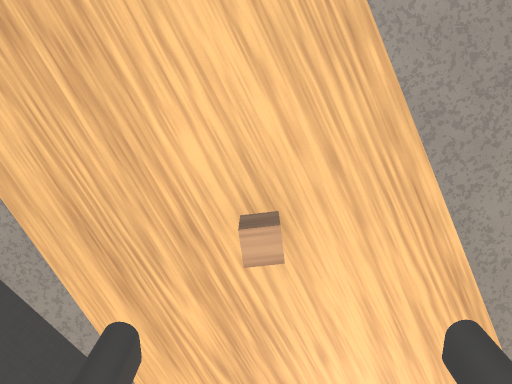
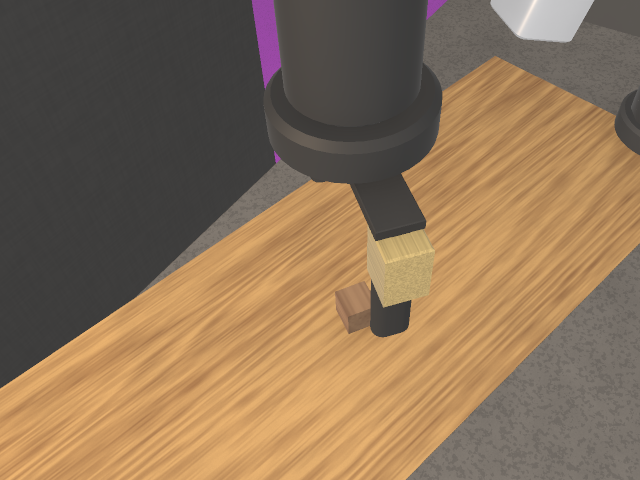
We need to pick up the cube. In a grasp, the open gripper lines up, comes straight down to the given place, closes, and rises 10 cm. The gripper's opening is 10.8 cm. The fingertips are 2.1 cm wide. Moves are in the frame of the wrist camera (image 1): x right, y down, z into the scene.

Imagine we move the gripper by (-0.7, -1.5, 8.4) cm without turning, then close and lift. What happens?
It's held firmly, and lifts cleanly.

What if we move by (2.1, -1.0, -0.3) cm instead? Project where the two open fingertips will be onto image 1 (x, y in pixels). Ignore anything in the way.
(198, 320) and (506, 318)

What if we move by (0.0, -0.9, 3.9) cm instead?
(166, 292) and (400, 290)

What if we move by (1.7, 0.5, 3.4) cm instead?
(202, 326) and (443, 325)
